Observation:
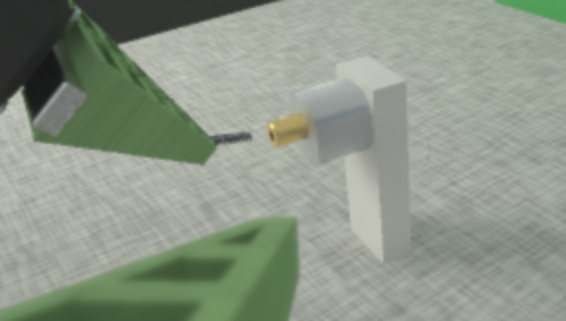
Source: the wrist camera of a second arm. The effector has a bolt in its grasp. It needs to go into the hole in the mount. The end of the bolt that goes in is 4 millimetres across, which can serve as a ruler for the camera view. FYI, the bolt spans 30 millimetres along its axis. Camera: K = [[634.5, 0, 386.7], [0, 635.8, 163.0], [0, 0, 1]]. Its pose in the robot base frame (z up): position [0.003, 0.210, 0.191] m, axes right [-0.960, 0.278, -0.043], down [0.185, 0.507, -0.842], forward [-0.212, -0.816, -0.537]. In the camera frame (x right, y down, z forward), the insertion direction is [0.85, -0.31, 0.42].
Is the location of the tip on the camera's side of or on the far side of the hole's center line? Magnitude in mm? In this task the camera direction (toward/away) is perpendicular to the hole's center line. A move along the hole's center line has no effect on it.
Can't tell exactly from this view: probably between 3.0 mm to the camera's side and 9.0 mm to the far side. I'd look again from closer, or from another side.

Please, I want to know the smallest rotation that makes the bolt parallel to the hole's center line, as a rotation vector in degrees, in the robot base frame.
[-4, 14, -7]

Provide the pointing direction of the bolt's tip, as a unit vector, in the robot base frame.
[-0.89, -0.37, -0.25]

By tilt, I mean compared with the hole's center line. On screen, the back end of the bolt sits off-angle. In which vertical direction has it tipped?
Up

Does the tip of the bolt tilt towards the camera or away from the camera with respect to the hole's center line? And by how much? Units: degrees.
Unclear from this view: probably between 7 degrees towards and 37 degrees away. A closer look or another angle would help.

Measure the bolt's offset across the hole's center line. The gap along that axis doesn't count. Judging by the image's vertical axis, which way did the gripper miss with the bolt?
Up

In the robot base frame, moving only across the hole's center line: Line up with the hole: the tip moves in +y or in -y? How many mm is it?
+y, 1.4 mm

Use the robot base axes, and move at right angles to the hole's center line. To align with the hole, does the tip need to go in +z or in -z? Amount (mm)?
-z, 1.5 mm
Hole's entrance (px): (271, 135)
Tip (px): (250, 136)
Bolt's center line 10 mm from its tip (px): (225, 139)
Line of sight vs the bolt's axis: 63 degrees
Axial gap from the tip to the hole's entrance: 7.8 mm
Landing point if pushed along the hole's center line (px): (269, 130)
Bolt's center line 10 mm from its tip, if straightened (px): (224, 144)
